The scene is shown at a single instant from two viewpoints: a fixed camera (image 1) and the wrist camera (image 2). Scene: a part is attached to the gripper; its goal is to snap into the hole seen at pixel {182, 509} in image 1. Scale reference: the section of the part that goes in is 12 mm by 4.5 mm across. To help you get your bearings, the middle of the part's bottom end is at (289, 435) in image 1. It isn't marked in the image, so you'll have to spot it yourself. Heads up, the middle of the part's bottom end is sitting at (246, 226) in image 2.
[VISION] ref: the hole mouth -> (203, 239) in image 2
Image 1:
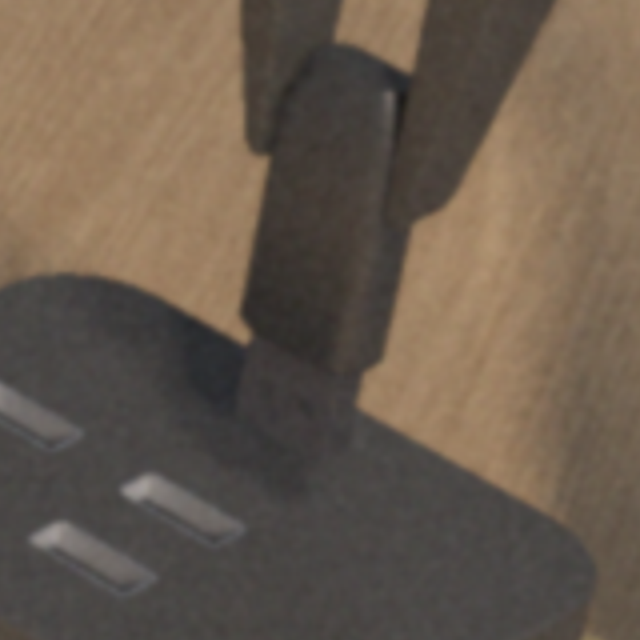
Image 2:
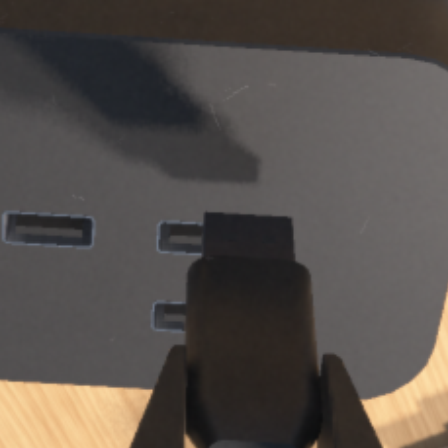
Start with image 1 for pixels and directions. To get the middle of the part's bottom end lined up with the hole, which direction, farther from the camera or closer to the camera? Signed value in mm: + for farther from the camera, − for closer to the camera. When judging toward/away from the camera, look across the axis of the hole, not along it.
-4.7

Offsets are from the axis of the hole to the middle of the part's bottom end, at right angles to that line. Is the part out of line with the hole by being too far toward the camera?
No

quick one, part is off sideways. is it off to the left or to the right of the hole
to the right

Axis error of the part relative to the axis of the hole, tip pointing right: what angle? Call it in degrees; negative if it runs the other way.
0

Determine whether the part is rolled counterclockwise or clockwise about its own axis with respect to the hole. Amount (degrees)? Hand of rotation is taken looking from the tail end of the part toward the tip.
0°

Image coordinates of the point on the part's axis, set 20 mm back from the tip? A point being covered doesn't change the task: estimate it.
(323, 274)

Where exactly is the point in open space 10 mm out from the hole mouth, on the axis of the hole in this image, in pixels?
(198, 431)

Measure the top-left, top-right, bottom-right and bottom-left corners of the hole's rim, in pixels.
(120, 491), (151, 474), (244, 528), (213, 546)

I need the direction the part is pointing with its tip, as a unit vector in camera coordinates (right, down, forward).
[-0.07, 0.83, 0.56]

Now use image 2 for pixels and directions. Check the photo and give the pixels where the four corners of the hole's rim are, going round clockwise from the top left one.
(160, 221), (248, 227), (245, 256), (158, 250)

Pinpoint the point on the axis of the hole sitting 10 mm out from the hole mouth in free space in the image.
(202, 281)

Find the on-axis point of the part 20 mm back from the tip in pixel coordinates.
(249, 319)

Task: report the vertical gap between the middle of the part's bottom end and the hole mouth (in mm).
8.8

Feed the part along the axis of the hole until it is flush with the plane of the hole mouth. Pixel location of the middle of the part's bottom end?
(245, 190)

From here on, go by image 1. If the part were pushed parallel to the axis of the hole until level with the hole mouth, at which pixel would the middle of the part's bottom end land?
(275, 503)
